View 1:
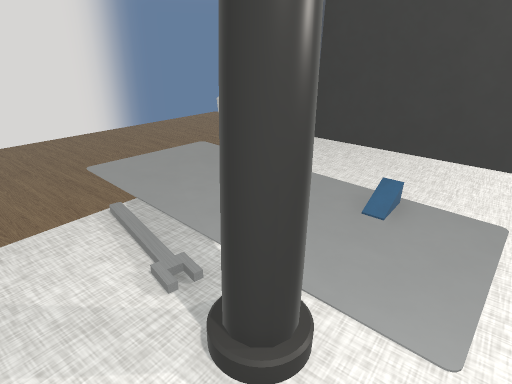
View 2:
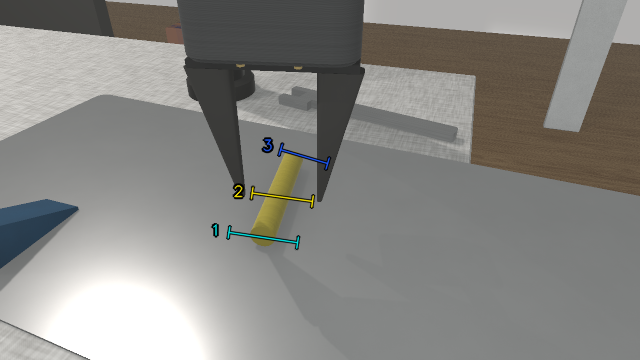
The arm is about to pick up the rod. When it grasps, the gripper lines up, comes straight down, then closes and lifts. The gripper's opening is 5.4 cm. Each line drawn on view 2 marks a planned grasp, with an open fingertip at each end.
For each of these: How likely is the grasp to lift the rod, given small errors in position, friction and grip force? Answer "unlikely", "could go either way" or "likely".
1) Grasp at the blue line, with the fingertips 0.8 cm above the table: unlikely
